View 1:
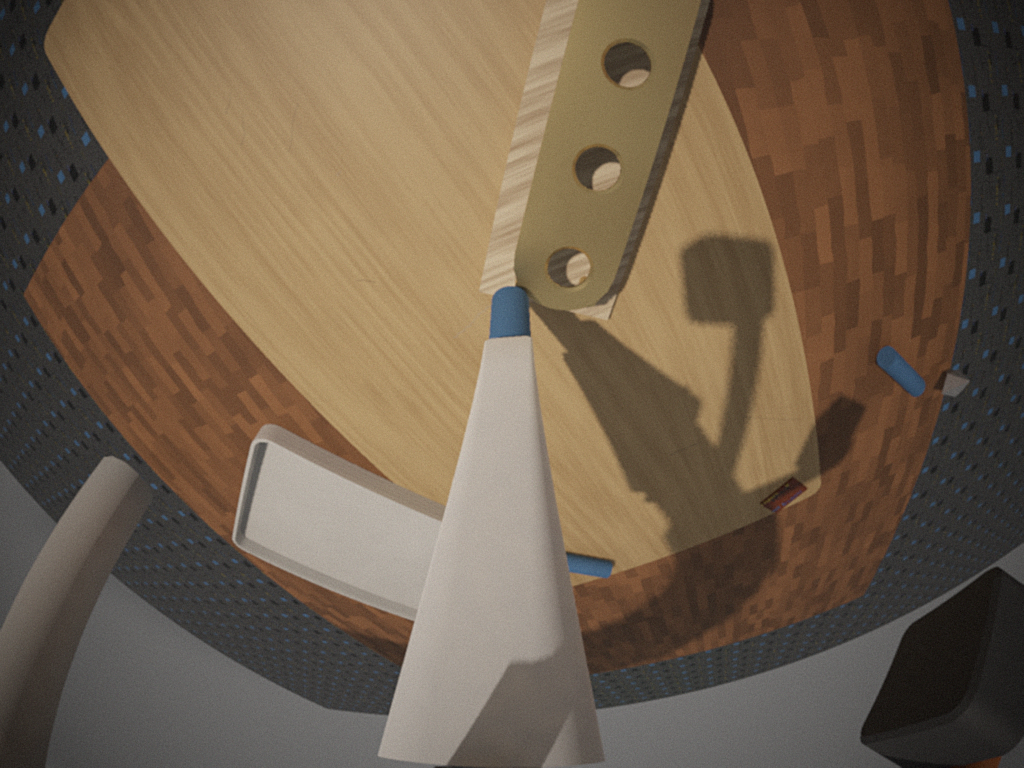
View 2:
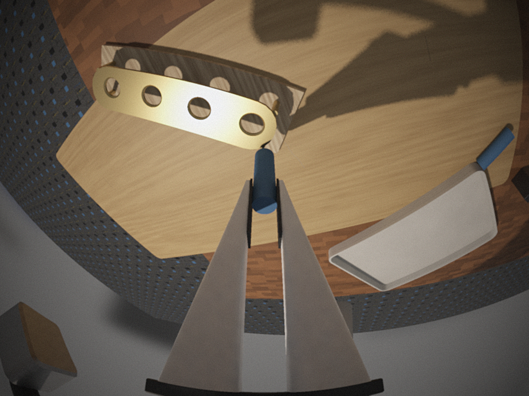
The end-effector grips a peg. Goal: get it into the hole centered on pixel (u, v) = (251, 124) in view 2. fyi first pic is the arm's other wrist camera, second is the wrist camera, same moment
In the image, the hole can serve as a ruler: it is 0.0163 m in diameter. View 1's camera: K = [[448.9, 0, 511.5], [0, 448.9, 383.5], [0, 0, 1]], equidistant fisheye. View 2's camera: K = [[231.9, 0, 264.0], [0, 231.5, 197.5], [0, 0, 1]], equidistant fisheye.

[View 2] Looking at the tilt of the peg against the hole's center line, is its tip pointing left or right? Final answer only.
Left

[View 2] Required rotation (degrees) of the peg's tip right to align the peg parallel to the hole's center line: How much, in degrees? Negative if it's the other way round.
7

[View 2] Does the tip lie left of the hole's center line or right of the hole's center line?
Right

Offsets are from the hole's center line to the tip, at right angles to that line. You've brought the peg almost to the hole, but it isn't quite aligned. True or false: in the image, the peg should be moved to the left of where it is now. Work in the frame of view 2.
True

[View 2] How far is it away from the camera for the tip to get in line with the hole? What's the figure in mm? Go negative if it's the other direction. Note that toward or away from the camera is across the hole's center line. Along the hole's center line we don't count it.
-19.6

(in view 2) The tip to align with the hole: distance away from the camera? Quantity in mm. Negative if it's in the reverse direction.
-19.6

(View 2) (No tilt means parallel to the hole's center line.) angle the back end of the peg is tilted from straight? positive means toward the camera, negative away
+3°

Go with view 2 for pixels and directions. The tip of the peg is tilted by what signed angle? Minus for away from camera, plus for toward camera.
-3°
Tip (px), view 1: [510, 301]
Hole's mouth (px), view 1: [569, 269]
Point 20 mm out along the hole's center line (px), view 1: [573, 291]
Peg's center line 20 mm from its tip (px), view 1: [510, 333]
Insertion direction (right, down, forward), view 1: [0.03, -0.59, 0.81]
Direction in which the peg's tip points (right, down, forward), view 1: [0.00, -0.68, 0.73]
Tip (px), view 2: [264, 156]
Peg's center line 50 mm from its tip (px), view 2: [264, 204]
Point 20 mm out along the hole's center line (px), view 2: [246, 138]
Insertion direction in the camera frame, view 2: [0.13, -0.69, 0.71]
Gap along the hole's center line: 4.9 mm
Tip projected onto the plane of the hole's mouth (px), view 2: [265, 152]
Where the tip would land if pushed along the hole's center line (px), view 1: [510, 296]
